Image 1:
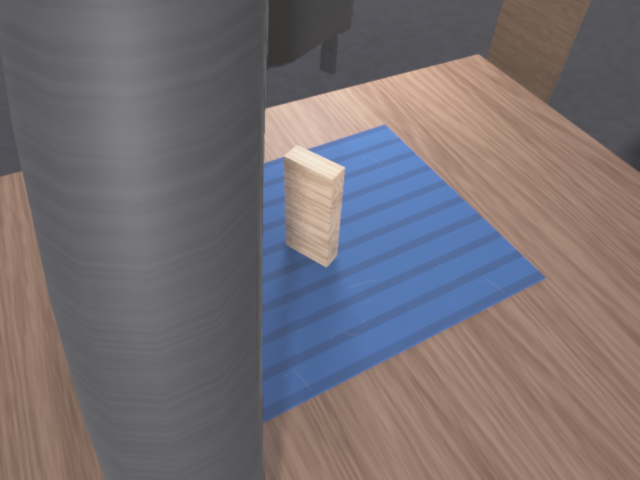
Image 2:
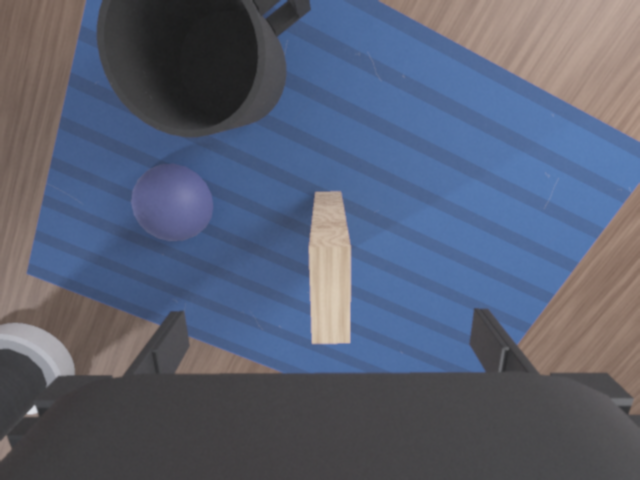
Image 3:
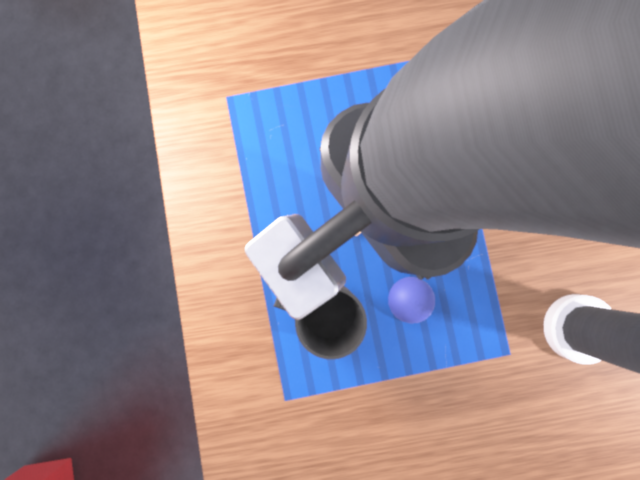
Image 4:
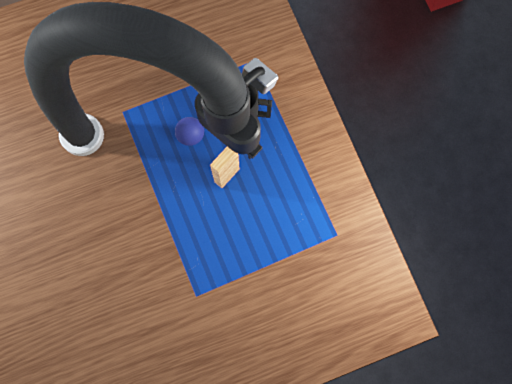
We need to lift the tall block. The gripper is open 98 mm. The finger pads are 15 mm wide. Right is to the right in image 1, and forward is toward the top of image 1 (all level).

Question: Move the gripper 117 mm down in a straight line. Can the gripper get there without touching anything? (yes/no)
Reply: no
